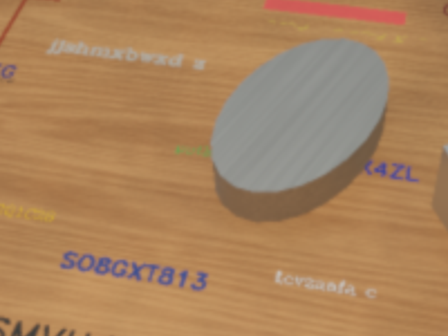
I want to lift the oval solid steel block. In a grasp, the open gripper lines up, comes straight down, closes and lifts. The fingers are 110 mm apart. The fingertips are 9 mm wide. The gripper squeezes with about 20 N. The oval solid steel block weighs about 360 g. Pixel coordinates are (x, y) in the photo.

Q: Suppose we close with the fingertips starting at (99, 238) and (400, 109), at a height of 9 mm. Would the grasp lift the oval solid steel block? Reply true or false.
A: false
